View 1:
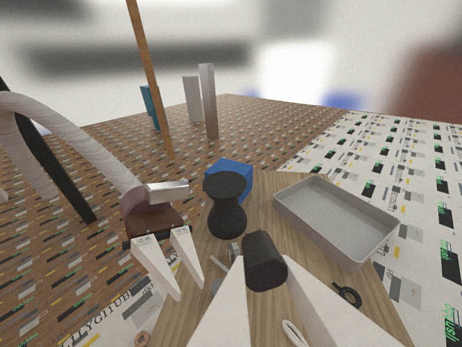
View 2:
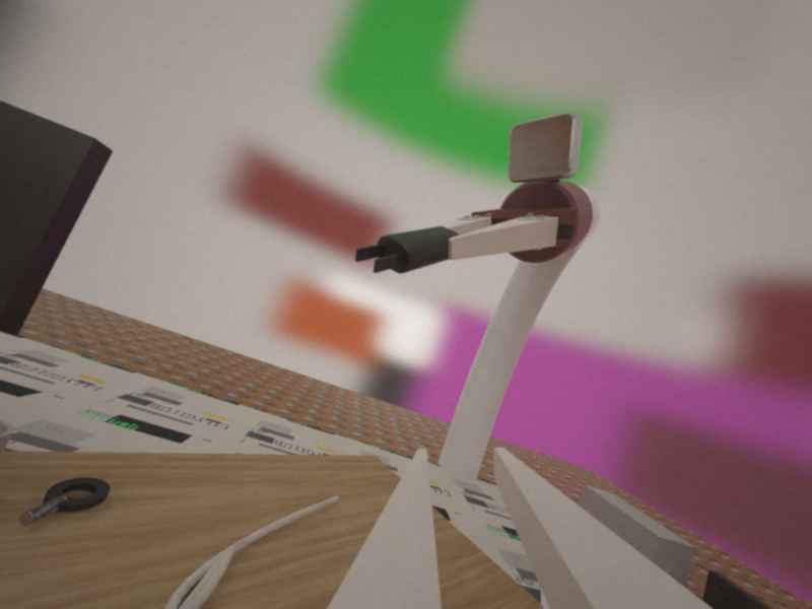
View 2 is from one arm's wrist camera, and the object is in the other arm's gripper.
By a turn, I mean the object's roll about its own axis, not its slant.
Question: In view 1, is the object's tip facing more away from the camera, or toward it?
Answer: away

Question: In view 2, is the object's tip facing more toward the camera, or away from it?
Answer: toward

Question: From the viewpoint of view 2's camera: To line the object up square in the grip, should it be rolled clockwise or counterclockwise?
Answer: counterclockwise

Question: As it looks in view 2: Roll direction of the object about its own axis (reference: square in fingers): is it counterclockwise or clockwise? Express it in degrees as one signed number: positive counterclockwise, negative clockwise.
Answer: -18.4

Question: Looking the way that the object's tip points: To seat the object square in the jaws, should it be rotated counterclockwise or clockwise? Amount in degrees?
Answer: clockwise, 18.4 deg
